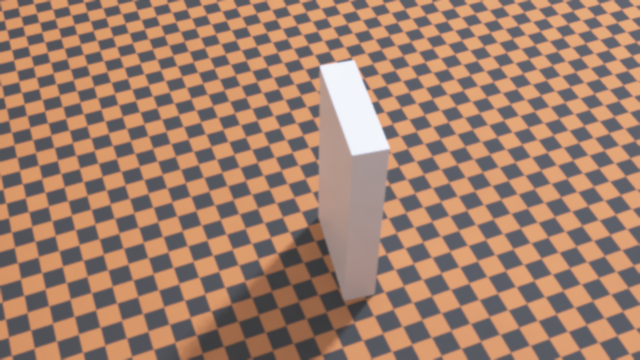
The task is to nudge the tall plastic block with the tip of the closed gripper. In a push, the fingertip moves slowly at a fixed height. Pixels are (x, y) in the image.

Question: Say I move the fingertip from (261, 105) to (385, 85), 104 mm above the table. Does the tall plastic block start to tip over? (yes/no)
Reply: yes

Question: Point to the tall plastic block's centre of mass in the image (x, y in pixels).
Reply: (348, 187)
